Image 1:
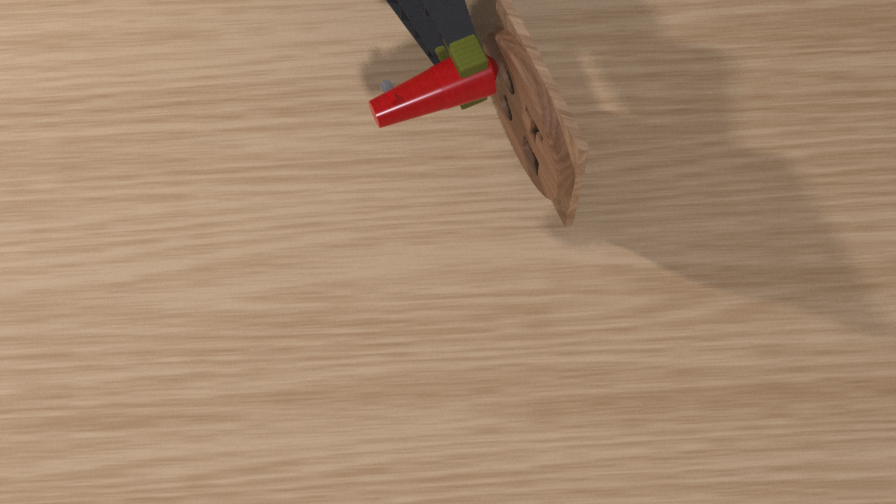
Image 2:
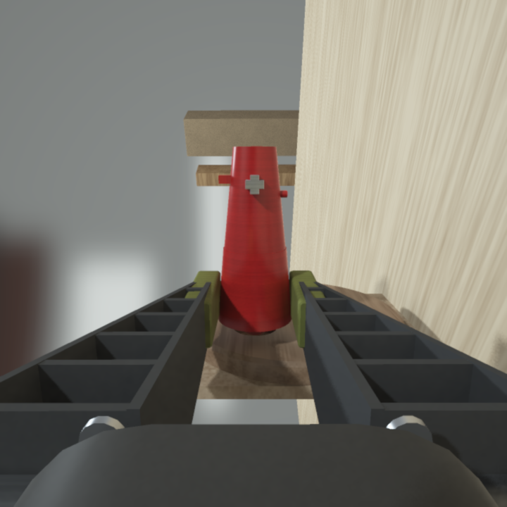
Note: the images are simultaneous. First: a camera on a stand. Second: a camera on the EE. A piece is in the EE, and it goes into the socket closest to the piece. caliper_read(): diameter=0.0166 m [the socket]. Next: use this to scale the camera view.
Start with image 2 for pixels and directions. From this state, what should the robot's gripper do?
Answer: Shift the piece 8.8 mm farther from the camera. Then guide it straight in.
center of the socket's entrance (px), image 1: x=506, y=78
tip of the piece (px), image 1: x=495, y=64
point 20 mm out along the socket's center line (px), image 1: x=469, y=93
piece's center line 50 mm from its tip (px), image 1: x=401, y=103
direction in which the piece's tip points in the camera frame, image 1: [0.91, -0.39, 0.12]
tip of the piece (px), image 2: x=255, y=331
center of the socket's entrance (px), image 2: x=255, y=326
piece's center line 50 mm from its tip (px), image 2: x=254, y=192
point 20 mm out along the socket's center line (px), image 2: x=255, y=276
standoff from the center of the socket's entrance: 1.9 mm
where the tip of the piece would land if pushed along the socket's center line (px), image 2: x=255, y=336
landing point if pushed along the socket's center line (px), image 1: x=499, y=63
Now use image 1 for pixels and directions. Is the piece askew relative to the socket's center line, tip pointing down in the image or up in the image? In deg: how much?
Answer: 0.0°
